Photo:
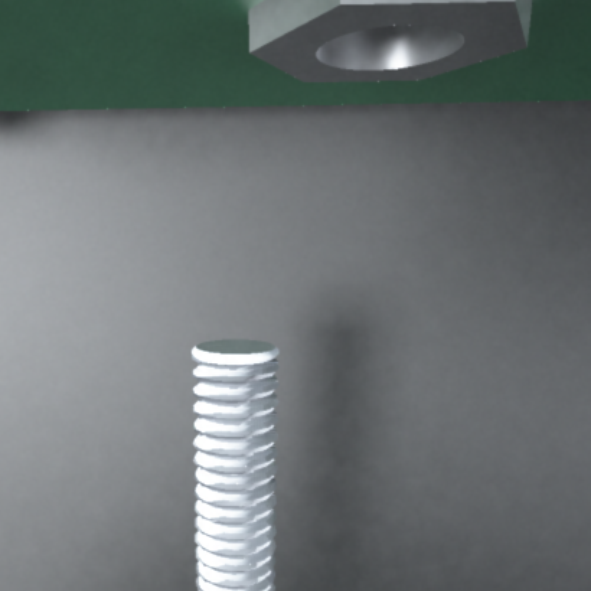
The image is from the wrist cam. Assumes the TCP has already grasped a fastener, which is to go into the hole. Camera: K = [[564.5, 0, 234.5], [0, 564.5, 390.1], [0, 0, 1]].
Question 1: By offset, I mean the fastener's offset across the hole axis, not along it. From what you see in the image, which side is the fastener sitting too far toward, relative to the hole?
The left

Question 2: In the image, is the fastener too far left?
Yes

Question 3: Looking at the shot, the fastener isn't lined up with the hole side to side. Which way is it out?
Left

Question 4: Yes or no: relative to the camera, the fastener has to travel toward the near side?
Yes
